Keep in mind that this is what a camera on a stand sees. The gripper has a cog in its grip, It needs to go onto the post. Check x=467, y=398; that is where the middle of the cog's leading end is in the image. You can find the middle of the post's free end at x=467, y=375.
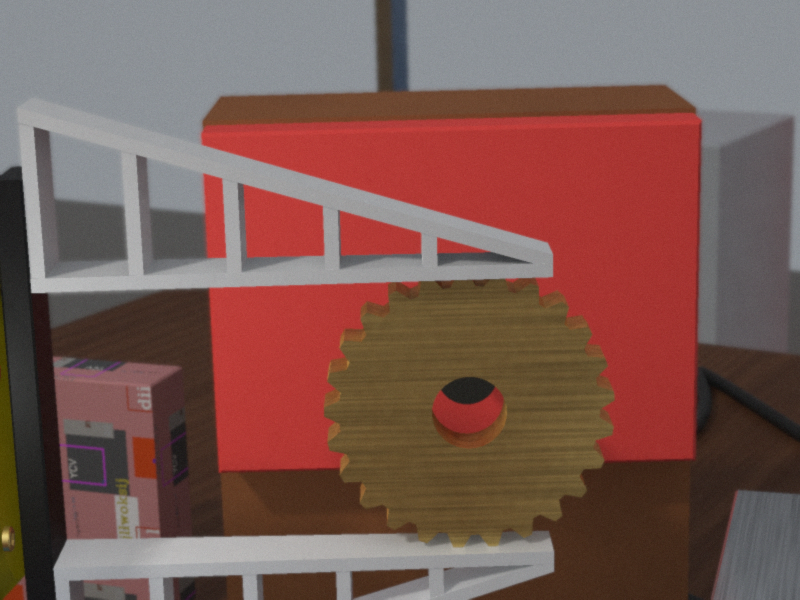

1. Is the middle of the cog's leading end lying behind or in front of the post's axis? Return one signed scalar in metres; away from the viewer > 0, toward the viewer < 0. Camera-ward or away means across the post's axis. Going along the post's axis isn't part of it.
-0.0002

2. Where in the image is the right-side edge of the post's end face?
x=497, y=370

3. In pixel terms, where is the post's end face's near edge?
x=462, y=346

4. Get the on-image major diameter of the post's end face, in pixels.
61 px

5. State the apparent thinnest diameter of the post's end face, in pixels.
58 px

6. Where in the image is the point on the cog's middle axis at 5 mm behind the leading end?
x=468, y=405

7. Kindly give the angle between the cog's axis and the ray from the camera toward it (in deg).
17.6°

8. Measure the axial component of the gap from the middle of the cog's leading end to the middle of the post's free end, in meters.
0.0171 m

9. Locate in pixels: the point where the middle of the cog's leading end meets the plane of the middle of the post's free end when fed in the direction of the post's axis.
x=463, y=375

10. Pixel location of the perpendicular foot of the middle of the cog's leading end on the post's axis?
x=471, y=398
